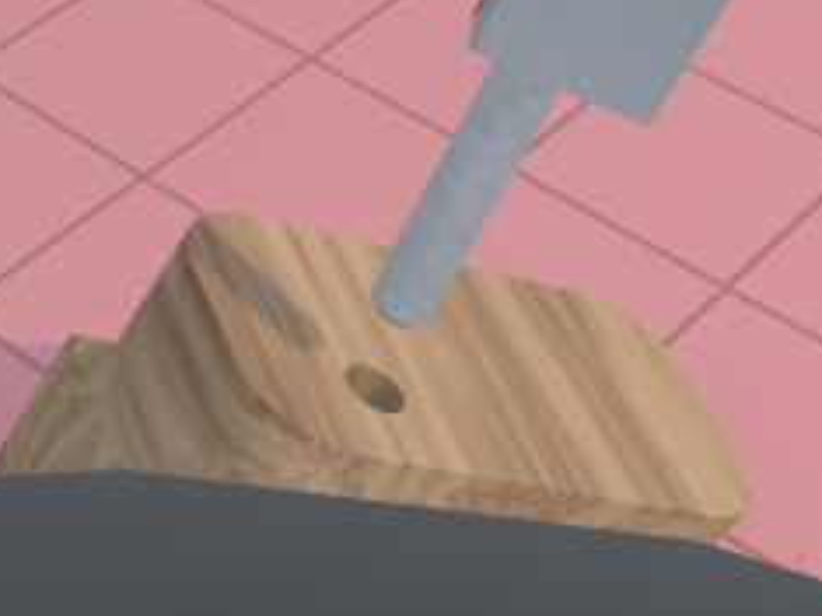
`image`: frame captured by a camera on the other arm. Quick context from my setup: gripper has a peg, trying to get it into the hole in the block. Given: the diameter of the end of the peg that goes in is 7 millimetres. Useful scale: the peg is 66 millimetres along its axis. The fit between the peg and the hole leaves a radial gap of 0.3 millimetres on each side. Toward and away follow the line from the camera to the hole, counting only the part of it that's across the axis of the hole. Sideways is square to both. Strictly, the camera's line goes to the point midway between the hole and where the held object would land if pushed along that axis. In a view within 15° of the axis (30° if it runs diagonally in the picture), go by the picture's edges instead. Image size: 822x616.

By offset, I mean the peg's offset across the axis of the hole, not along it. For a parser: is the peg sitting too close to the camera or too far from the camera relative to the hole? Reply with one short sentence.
It is too close to the camera.
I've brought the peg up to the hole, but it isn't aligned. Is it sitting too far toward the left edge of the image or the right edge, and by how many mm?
The left edge, 2.9 mm
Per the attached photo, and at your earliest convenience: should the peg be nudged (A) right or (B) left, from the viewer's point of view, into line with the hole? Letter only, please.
A
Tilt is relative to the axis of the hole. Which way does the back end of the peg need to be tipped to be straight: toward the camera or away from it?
The back end needs to be tipped away from the camera.
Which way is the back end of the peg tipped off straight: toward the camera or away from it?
The back end is tipped toward the camera.
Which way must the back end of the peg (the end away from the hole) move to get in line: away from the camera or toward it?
Away from the camera
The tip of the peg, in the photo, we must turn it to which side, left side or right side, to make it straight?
left
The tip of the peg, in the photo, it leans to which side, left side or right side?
right
